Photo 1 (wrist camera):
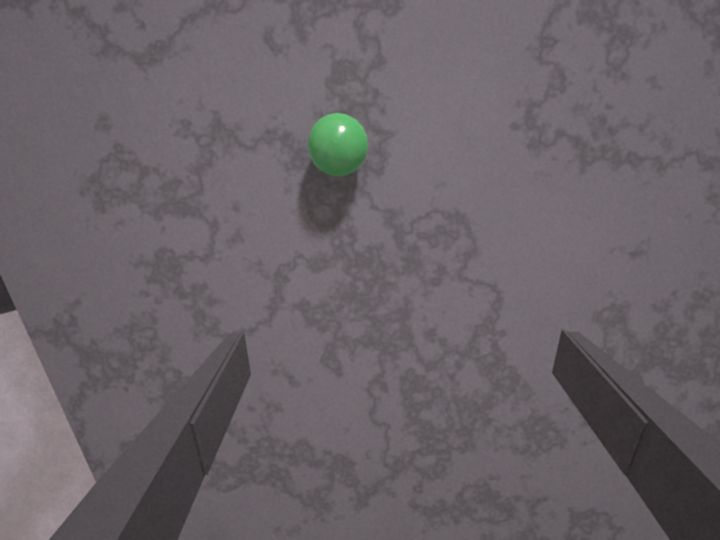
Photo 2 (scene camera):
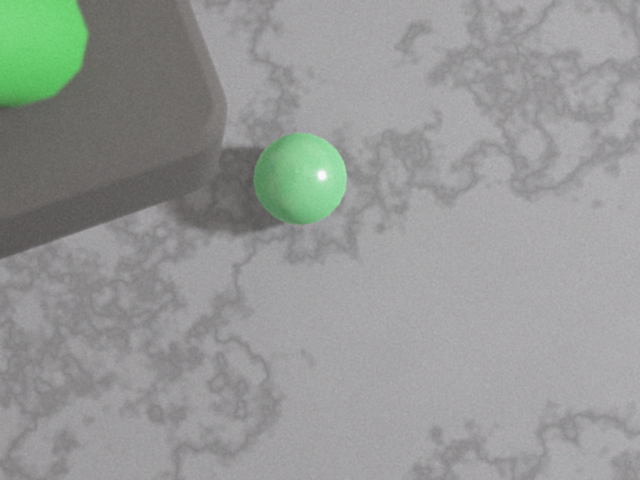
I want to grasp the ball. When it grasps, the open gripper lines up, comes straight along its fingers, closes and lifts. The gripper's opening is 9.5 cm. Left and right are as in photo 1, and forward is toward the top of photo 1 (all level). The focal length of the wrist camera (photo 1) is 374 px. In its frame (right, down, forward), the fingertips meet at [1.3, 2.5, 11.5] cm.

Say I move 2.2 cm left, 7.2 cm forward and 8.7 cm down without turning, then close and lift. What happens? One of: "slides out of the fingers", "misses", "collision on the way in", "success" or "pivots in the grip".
success

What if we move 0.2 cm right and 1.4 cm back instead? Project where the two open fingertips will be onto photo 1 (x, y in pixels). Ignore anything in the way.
[254, 394] and [557, 393]

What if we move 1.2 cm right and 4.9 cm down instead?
[310, 313] and [528, 311]

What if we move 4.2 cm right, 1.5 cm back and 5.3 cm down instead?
[377, 342] and [589, 341]

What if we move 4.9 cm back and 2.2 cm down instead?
[271, 453] and [517, 452]
